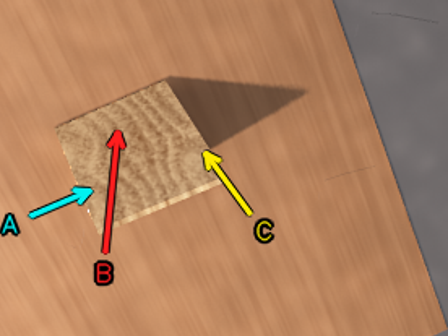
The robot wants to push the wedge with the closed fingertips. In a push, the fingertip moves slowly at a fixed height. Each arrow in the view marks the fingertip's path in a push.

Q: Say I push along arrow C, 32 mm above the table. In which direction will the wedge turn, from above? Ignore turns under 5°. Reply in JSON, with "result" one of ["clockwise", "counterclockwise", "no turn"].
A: {"result": "counterclockwise"}
